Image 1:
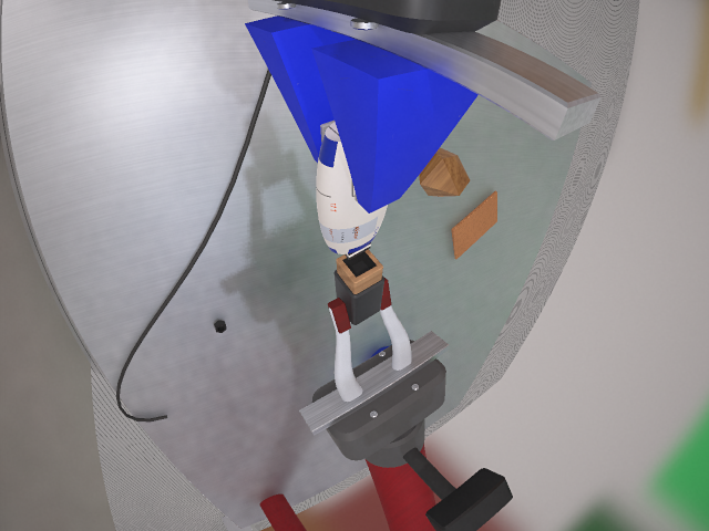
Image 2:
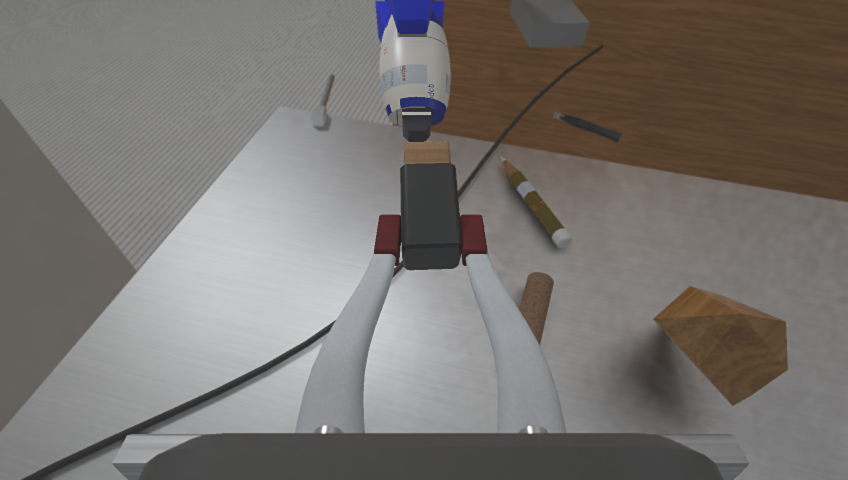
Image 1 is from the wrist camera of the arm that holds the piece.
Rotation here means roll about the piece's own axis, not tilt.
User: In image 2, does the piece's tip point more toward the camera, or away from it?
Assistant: Toward
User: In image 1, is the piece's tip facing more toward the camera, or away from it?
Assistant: Away
